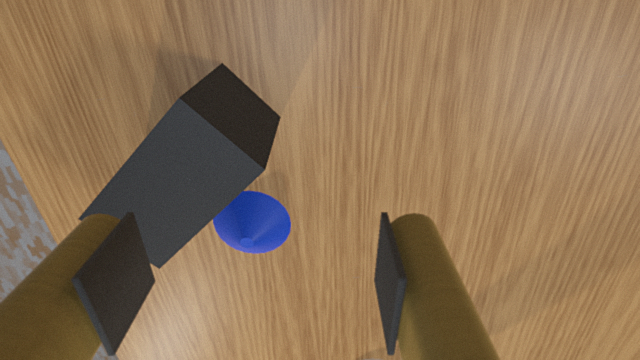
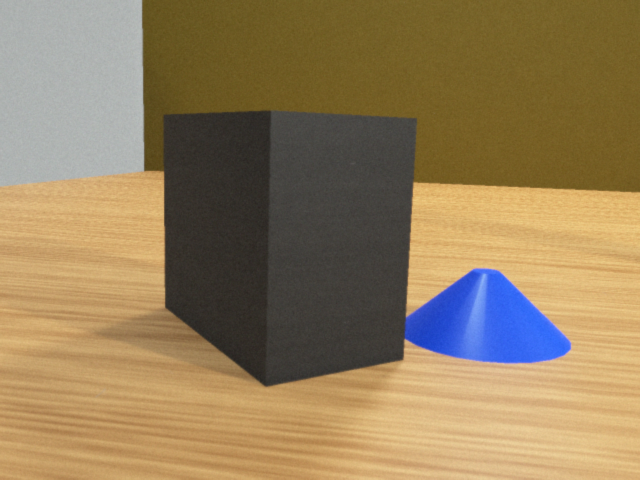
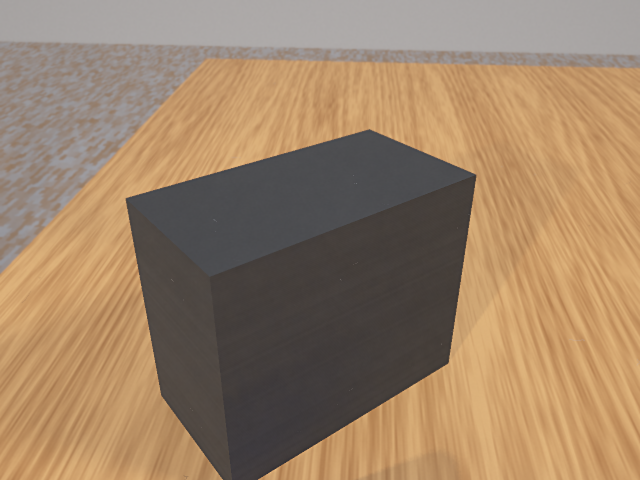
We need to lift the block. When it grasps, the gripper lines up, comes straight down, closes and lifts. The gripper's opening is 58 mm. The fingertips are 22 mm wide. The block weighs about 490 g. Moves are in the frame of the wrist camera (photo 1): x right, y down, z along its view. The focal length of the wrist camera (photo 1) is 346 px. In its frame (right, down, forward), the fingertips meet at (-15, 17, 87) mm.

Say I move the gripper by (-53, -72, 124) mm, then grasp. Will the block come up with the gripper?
No

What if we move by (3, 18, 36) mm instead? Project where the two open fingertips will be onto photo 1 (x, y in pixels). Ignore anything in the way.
(204, 278) and (368, 278)

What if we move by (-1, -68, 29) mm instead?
(187, 28) and (360, 27)

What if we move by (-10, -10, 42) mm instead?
(176, 199) and (332, 198)

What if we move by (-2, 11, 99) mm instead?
(234, 232) and (342, 232)

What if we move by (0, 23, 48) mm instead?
(207, 283) and (356, 282)

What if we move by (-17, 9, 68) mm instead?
(184, 239) and (314, 239)

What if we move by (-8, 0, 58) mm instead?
(197, 220) and (335, 220)
